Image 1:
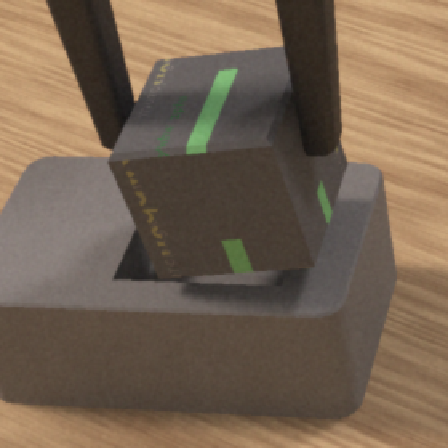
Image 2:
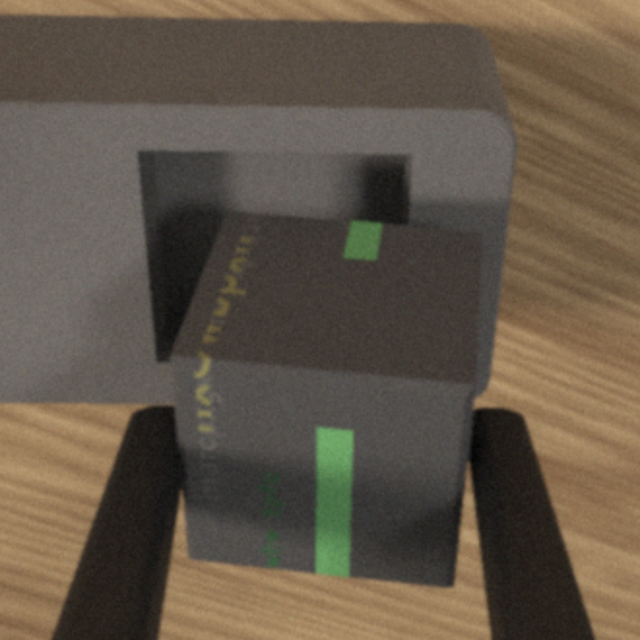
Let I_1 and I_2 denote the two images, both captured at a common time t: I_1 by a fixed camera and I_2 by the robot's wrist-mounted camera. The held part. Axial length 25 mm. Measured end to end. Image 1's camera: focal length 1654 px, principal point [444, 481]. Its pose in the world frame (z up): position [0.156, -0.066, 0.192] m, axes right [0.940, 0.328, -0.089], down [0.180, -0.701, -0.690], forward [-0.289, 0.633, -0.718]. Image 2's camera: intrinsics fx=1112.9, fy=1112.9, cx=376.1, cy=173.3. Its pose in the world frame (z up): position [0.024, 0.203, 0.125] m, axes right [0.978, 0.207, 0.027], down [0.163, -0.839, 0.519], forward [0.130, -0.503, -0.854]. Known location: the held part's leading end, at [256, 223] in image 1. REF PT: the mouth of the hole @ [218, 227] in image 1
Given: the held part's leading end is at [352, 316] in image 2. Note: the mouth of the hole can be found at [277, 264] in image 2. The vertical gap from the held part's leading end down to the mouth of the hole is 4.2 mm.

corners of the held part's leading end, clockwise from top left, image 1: [205, 183], [343, 171], [312, 267], [166, 278]
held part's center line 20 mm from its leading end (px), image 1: [218, 123]
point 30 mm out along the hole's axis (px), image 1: [182, 74]
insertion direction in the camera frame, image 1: [0.09, 0.69, 0.72]
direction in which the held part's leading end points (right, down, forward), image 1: [0.22, 0.68, 0.70]
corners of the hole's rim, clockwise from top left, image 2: [137, 150], [412, 154], [400, 364], [156, 362]
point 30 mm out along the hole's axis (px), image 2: [260, 461]
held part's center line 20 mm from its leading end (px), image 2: [326, 447]
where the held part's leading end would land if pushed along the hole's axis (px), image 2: [352, 293]
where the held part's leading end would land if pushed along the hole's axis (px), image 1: [260, 244]
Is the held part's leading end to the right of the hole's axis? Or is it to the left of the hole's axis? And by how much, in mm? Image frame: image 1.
right, 6.4 mm
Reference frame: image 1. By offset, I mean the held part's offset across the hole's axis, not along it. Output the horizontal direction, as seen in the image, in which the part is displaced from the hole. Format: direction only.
right
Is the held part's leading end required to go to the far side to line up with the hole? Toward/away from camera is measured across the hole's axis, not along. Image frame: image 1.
yes
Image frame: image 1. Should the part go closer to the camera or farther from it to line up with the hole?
Farther
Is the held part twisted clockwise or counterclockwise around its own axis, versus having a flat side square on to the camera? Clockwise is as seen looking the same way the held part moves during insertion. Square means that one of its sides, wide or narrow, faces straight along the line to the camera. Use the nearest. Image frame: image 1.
clockwise
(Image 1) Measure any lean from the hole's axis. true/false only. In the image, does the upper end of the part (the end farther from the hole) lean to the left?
true
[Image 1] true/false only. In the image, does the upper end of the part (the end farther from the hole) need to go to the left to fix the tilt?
false
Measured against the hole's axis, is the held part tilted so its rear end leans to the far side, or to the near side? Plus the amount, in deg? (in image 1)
far side, 2 degrees
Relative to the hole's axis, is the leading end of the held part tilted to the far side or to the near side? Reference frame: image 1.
near side
